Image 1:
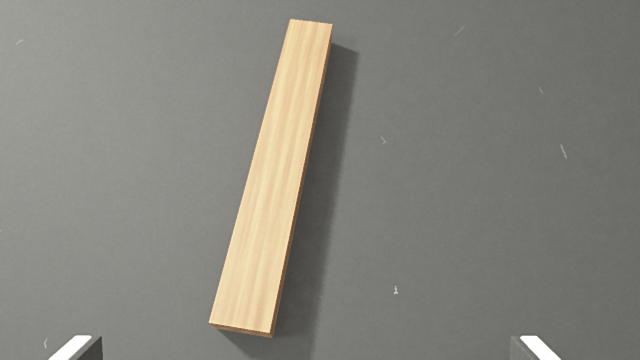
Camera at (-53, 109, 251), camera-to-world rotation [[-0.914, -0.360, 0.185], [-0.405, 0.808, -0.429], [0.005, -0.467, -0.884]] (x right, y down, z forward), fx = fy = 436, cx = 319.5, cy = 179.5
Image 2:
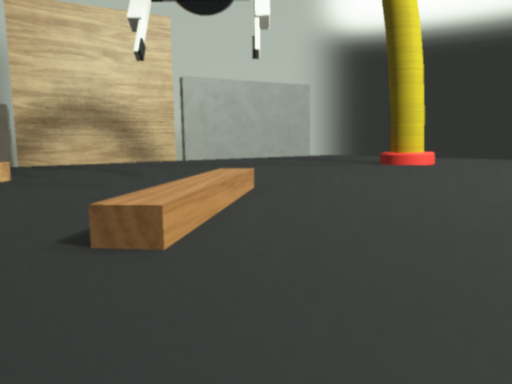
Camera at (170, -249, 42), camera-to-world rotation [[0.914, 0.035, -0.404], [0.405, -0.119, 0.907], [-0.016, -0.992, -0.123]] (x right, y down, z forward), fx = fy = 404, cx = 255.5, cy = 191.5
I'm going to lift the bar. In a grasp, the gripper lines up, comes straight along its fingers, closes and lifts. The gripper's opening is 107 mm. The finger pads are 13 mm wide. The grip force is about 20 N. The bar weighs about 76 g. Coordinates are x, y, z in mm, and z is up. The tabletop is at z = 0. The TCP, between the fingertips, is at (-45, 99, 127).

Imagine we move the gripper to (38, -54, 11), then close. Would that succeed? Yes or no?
Yes

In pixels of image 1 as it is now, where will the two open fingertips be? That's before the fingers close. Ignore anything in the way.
(215, 103) and (372, 103)
